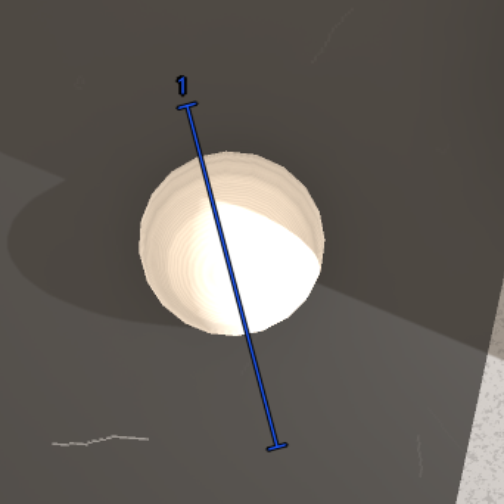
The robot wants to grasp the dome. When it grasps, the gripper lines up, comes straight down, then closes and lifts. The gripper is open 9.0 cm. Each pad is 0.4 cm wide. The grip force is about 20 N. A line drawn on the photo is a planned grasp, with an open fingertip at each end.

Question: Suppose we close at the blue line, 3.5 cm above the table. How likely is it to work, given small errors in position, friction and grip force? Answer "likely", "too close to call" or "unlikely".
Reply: unlikely
